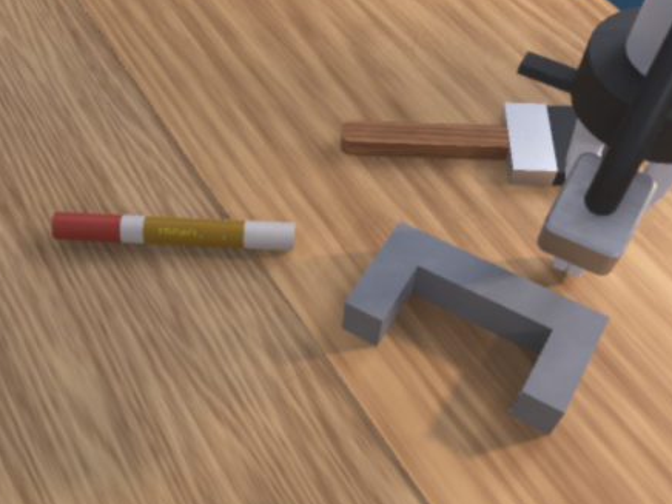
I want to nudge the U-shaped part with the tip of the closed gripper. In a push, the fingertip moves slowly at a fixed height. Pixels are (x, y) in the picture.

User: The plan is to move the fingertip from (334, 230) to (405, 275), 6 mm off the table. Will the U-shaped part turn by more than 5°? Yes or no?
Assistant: No
